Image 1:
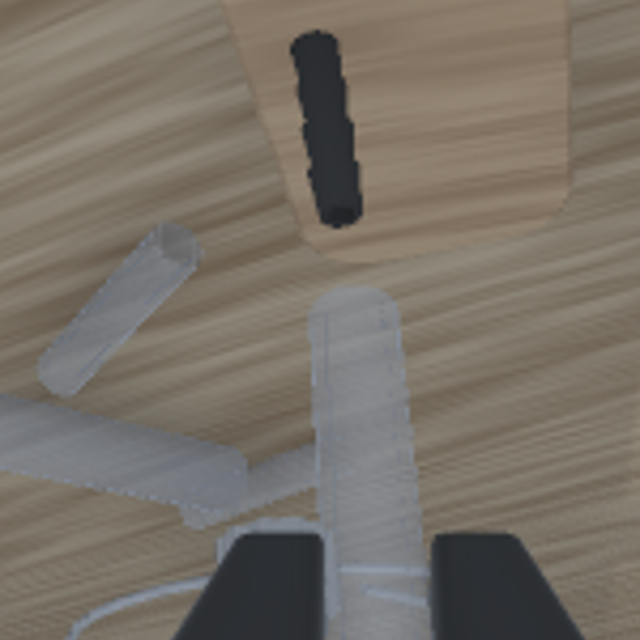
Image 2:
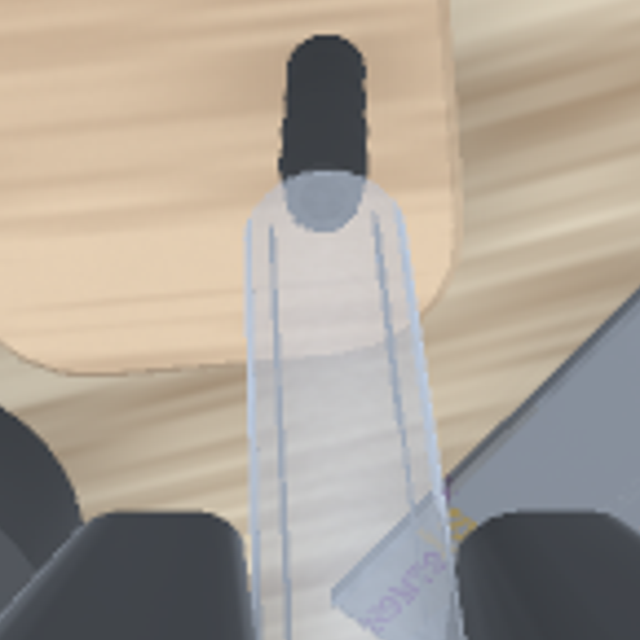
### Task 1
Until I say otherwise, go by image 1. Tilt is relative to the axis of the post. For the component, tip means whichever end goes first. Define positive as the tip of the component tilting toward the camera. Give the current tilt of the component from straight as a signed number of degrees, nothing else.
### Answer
-11
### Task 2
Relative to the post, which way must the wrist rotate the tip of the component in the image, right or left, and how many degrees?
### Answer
Left, 3 degrees
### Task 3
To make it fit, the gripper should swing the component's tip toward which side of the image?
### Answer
Left
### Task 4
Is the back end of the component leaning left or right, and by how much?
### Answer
Left, 3°
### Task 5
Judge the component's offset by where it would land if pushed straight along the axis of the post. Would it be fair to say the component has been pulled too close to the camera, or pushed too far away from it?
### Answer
pushed
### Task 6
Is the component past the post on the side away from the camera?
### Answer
Yes
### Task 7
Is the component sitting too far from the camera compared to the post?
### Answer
Yes
